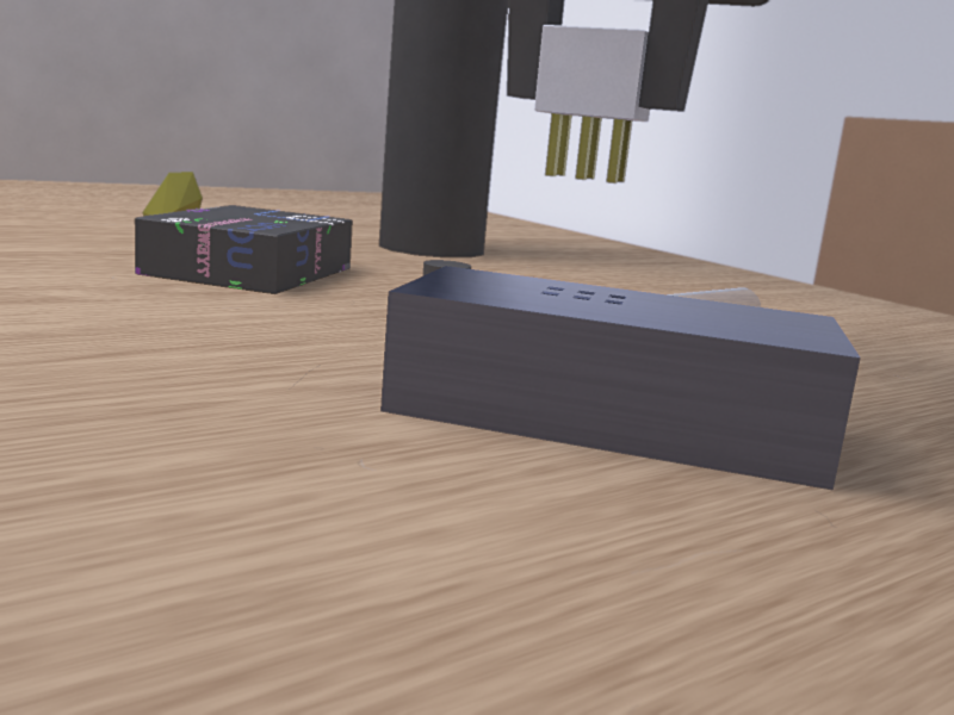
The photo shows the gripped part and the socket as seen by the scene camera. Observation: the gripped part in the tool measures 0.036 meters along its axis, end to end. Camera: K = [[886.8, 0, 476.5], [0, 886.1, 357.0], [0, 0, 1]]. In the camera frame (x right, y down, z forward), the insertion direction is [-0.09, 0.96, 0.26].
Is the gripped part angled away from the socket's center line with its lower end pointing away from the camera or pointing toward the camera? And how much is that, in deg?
0°
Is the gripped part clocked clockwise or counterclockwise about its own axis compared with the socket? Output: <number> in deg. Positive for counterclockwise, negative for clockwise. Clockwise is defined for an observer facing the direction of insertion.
-8
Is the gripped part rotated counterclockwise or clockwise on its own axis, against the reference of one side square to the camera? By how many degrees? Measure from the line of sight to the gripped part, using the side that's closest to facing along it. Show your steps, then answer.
Across its lower end, its midline runs from (550,175) to (620,183)
Square to the camera, that would run from (548,175) to (621,183)
So it's rolled about 16° clockwise
=> clockwise, 16°
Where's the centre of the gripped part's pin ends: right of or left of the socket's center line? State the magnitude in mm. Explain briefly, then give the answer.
Lower end at (584,179), socket at (584,295)
Gap along the axis ≈ 28.1 mm
Pushed straight in, it lands at (572,287)
Its miss has a component of 12.8 px left
Scale that way ≈ 3.9 px/mm
Offset = 12.8 / 3.9 = 3.3 mm
=> left, 3.3 mm
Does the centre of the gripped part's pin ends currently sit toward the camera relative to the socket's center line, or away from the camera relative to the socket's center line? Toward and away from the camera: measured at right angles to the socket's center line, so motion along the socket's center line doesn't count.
away
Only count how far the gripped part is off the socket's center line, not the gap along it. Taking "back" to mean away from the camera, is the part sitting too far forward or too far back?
too far back
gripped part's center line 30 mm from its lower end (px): (599,56)
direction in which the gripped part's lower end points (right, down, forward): [-0.09, 0.96, 0.26]
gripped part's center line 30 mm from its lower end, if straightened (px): (599,56)
